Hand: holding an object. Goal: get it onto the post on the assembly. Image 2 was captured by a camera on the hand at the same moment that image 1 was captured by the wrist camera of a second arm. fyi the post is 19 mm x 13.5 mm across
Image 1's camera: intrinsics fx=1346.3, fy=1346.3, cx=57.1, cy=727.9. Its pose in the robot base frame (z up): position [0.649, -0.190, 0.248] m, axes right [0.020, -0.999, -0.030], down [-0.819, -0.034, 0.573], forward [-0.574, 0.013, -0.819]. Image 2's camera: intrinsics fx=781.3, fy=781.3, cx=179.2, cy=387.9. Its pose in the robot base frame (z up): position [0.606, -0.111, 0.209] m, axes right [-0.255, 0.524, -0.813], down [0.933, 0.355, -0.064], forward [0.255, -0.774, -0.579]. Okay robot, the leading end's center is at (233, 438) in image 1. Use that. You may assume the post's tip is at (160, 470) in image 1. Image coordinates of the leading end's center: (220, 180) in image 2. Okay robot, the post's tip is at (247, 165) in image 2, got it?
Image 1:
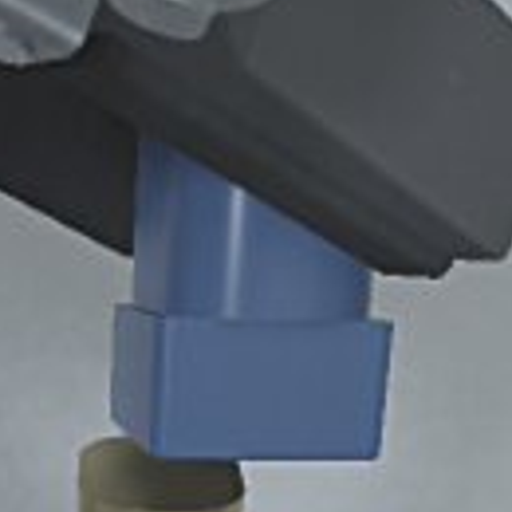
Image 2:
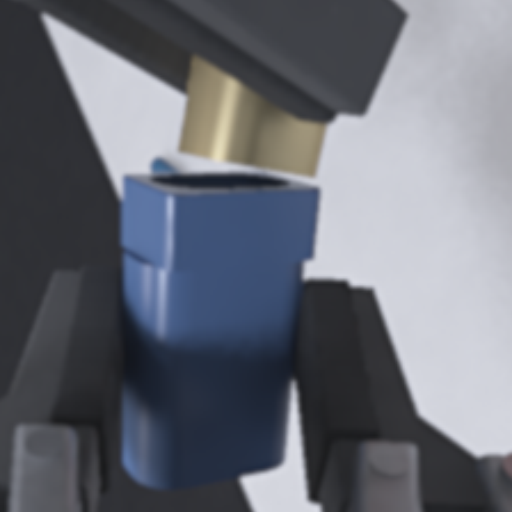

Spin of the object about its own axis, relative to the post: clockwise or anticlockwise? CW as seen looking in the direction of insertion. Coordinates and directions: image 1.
anticlockwise
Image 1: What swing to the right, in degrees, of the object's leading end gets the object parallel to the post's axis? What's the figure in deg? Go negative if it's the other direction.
-1
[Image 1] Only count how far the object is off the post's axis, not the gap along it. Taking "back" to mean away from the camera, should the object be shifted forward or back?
forward
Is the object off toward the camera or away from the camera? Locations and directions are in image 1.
away from the camera
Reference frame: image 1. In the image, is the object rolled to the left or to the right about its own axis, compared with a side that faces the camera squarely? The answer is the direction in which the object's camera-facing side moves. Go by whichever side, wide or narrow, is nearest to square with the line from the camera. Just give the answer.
right
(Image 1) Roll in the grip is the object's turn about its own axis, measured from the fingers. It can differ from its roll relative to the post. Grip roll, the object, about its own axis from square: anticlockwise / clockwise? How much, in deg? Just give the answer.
25° clockwise
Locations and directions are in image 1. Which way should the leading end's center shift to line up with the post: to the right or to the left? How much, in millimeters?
6 mm left
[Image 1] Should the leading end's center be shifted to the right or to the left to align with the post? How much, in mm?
6 mm left
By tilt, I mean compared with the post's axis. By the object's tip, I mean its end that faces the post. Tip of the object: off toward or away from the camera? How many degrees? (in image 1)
Toward, 10°
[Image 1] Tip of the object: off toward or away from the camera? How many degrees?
Toward, 10°
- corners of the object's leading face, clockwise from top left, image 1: (107, 419), (299, 421), (384, 462), (151, 459)
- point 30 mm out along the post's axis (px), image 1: (185, 66)
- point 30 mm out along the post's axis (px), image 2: (203, 379)
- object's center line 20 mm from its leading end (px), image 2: (212, 318)
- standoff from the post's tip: 3 mm
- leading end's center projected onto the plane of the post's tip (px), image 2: (224, 160)
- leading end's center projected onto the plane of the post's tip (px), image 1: (230, 471)
